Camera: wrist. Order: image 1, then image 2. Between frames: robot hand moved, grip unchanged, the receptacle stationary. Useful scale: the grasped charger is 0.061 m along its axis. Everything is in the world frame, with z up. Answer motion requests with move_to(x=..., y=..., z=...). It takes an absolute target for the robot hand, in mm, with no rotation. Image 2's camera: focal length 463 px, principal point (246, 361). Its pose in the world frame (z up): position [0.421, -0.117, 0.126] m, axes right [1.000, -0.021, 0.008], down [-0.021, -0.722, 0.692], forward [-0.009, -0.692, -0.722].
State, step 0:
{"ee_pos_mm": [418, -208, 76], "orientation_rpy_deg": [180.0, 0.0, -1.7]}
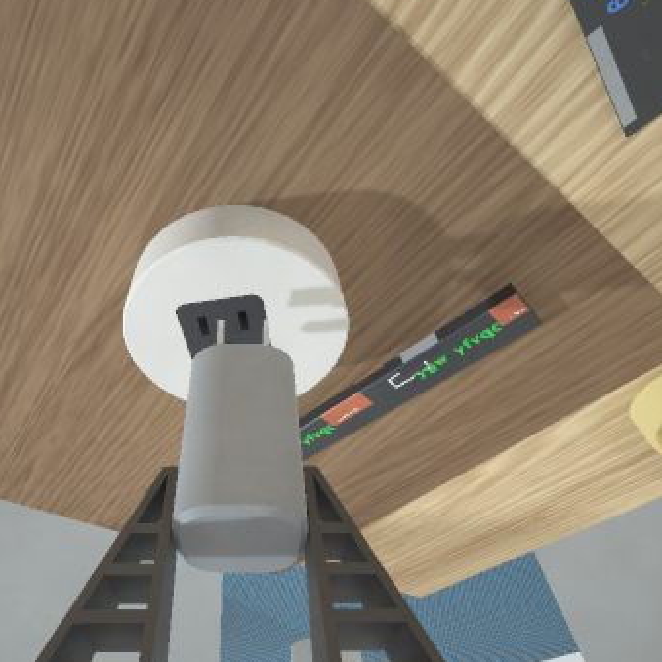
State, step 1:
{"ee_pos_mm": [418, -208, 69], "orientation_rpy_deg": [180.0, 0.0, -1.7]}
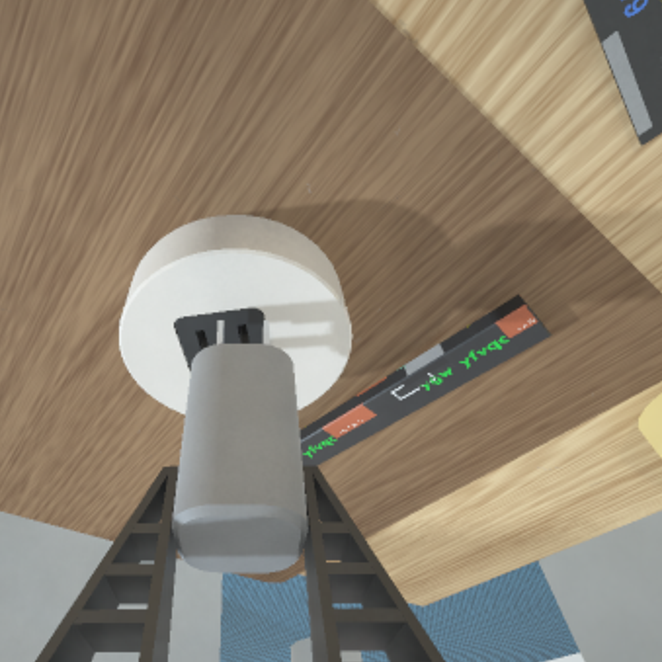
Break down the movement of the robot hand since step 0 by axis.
[0, 0, -7]
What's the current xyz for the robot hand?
[418, -208, 69]
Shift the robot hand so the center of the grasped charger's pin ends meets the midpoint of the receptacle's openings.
move_to(x=413, y=-215, z=65)
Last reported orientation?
[180.0, 0.0, -1.7]
